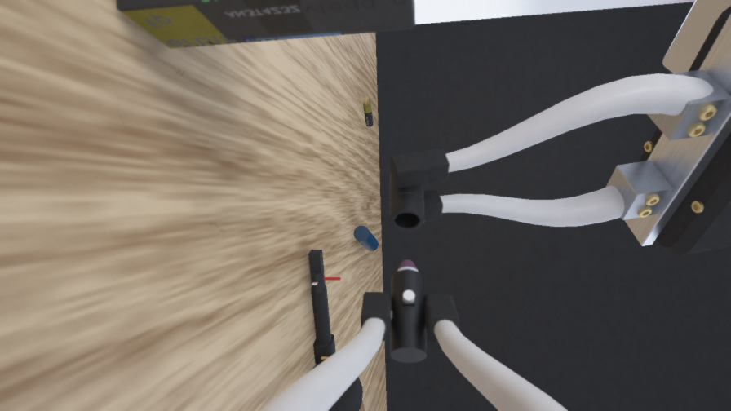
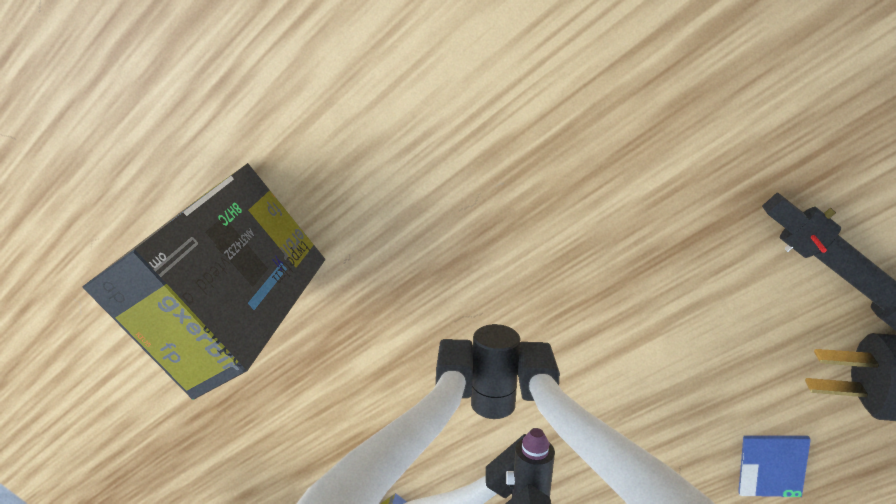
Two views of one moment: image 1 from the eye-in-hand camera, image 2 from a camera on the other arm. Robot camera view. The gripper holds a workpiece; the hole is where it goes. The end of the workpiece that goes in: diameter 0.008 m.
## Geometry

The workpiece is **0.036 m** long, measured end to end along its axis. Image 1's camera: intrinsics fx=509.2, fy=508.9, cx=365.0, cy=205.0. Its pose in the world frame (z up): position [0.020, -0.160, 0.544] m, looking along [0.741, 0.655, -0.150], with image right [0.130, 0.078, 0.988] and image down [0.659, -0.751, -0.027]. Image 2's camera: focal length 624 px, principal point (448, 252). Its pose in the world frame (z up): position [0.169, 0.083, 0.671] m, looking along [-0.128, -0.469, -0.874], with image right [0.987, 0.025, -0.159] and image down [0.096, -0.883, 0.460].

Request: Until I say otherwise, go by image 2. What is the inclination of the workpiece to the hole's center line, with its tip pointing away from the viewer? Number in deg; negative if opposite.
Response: 0

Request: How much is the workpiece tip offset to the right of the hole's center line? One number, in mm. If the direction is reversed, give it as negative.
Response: 13.3

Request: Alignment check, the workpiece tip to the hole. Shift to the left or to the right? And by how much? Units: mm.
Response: 13.3 mm left

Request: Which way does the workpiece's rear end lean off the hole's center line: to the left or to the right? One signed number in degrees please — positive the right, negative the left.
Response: 0
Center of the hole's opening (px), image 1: (406, 221)
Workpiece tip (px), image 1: (407, 262)
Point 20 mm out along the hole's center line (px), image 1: (407, 267)
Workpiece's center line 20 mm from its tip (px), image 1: (407, 310)
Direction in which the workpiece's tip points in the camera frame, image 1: [0.04, -0.76, 0.65]
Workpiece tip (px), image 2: (536, 432)
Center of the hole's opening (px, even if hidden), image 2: (493, 405)
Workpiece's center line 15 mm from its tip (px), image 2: (533, 470)
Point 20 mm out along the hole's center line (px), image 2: (490, 456)
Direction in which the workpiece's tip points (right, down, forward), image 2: [0.01, -0.90, -0.44]
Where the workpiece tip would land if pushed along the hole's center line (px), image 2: (539, 408)
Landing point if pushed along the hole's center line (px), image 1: (407, 242)
